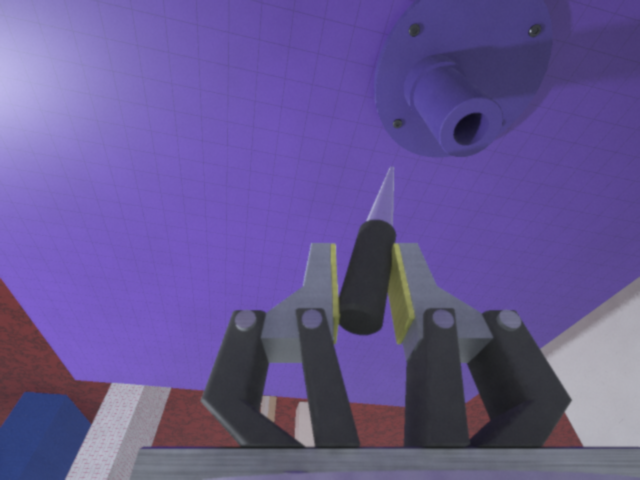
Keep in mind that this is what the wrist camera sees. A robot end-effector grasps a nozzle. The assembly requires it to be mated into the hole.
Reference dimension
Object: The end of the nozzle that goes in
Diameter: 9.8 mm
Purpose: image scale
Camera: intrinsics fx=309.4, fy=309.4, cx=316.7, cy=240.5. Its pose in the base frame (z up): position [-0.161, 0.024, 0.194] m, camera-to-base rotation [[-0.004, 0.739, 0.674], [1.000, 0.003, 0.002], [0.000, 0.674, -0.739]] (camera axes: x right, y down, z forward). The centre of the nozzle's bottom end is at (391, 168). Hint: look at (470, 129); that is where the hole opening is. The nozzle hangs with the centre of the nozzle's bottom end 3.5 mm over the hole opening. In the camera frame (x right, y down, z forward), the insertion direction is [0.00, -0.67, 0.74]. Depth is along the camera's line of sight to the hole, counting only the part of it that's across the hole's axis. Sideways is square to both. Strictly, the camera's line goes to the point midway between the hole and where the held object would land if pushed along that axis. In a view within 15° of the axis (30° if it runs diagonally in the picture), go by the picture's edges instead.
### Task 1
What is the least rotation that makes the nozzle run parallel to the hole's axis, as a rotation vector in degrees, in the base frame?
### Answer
[-16, 1, 0]
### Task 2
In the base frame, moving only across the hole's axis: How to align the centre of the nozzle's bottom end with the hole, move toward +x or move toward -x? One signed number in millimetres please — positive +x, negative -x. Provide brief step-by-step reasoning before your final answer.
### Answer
Move to the right ≈ 33.6 mm, along [-0.63, 0.78, 0.00]
Move further from the camera ≈ 6.7 mm, along [0.78, 0.63, 0.00]
x: 33.6 × -0.63 + 6.7 × 0.78 = -15.9 mm
Final answer: -15.9
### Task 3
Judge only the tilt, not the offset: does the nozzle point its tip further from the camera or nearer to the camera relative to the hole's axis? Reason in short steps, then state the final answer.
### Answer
Tip at (391, 168)
50 mm back along its center line: (375, 241)
If it were straight, that would be at (420, 247)
The difference has a component of 22.0 px nearer to the camera
At about 2.36 px/mm, that's 22.0 / 2.36 = 9.3 mm
Its back end leans asin(9.3 / 50) = 11° that way, so its tip points further from the camera
Final answer: Further
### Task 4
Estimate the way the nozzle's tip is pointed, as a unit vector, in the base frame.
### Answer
[0.02, 0.28, -0.96]
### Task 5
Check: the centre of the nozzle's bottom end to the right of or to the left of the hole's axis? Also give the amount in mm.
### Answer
33.6 mm left
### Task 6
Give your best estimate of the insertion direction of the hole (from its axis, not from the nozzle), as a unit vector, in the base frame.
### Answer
[0.00, 0.00, -1.00]
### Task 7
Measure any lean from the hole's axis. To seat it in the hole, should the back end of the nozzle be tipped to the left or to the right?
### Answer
right
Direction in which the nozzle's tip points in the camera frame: [0.28, -0.64, 0.72]
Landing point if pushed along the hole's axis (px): (390, 164)
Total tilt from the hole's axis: 16°
